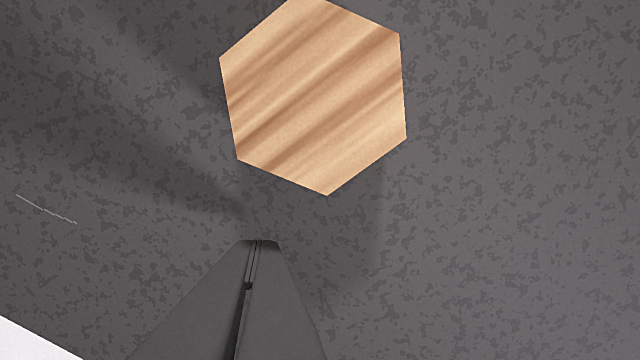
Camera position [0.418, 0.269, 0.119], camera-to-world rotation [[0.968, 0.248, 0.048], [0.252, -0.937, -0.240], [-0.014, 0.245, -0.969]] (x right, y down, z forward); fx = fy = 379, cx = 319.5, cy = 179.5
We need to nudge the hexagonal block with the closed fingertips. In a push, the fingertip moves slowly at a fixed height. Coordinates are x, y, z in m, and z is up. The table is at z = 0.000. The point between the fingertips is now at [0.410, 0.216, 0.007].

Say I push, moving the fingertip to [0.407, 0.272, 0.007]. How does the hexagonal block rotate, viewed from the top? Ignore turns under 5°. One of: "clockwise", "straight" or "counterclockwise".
clockwise
